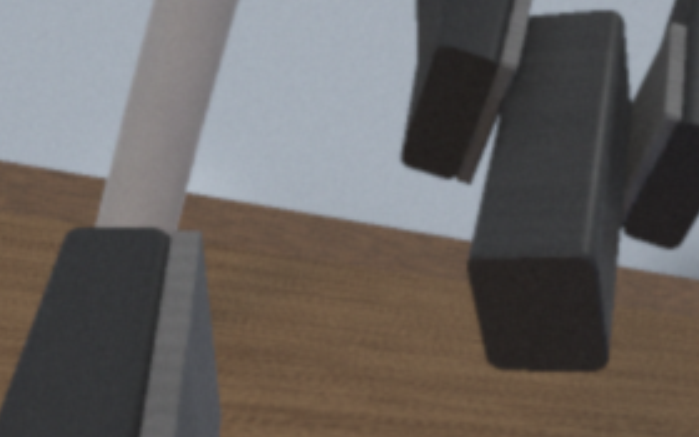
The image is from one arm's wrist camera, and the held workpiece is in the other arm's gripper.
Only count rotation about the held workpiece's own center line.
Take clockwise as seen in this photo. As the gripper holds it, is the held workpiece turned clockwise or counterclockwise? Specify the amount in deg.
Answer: Counterclockwise, 25 degrees
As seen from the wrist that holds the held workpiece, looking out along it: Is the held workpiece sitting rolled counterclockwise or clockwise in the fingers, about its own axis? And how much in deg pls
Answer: Clockwise, 25 degrees
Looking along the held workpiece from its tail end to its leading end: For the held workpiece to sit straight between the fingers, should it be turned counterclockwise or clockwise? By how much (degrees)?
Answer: Counterclockwise, 25 degrees
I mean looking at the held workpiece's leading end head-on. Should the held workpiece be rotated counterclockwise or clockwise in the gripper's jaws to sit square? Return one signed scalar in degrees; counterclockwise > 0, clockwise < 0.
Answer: -25
